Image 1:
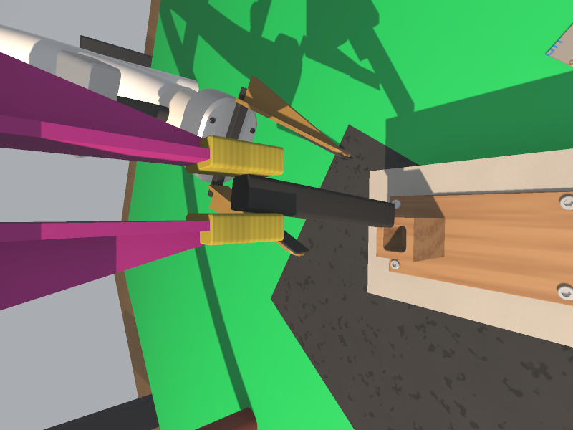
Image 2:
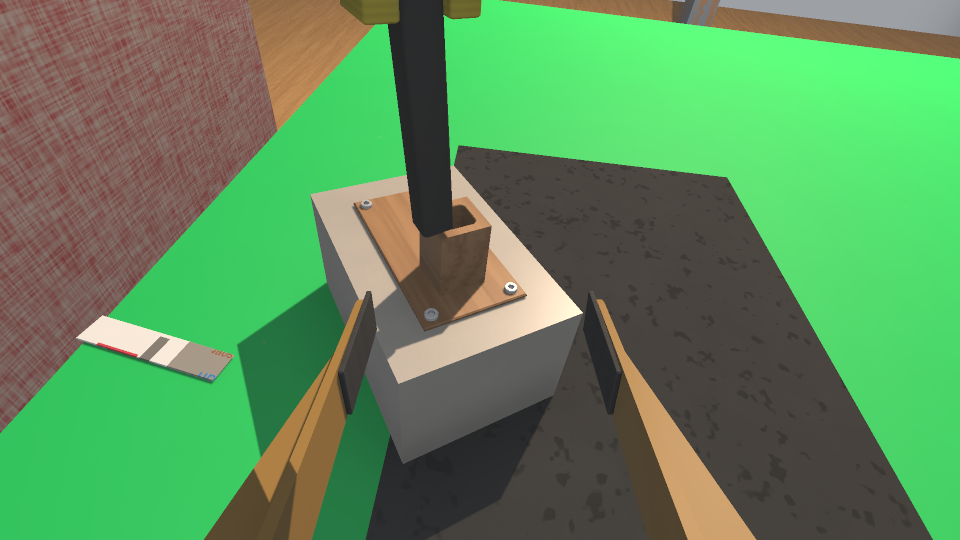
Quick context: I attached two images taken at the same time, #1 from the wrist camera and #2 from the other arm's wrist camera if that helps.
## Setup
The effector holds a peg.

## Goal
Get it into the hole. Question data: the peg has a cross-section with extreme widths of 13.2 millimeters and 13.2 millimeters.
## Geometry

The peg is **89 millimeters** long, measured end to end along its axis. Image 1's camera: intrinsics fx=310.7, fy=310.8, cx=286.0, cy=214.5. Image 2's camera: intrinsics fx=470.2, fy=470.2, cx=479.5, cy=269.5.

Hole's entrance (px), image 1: (394, 238)
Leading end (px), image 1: (383, 215)
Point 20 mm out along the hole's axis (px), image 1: (370, 240)
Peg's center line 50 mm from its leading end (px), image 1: (316, 204)
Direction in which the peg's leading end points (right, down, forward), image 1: [0.79, 0.10, 0.60]
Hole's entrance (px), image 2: (455, 216)
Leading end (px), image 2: (432, 223)
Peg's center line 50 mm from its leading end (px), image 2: (422, 104)
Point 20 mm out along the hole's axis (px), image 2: (457, 175)
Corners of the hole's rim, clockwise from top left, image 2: (433, 210), (462, 203), (477, 222), (447, 230)
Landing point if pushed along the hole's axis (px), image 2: (432, 229)
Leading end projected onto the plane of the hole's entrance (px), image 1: (387, 215)
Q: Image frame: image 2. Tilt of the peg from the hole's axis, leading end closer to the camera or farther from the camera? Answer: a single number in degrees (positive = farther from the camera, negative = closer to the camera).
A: 3
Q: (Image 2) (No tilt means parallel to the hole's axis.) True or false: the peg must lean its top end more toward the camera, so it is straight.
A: False
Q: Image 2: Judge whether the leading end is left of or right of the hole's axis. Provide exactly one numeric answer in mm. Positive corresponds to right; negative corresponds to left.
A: -9
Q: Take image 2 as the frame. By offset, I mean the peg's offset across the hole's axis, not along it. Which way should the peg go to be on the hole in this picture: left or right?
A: right
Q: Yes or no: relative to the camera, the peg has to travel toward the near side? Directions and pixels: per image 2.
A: No
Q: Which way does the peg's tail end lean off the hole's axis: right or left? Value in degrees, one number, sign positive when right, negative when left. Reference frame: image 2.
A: -5
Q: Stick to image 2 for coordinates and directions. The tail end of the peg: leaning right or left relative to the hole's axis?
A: Left
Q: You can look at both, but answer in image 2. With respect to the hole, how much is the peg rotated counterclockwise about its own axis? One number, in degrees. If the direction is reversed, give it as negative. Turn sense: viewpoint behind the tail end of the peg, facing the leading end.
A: 1
